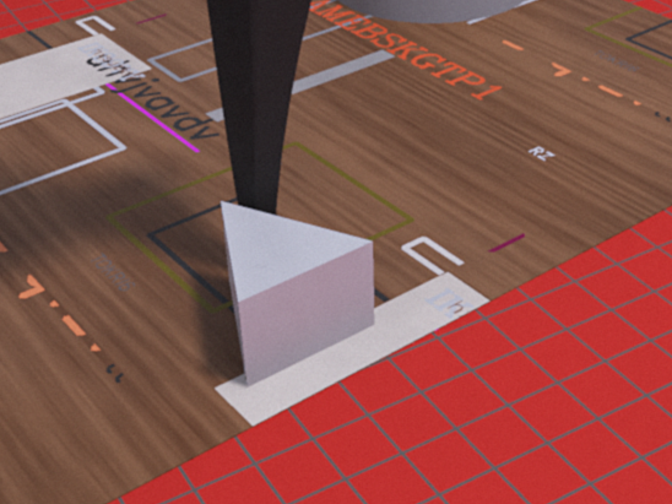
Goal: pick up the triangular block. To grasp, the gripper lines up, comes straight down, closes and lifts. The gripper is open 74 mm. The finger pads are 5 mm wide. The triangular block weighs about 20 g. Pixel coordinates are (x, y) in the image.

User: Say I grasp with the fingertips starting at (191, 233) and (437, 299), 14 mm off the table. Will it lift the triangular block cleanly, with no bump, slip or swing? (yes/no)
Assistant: yes
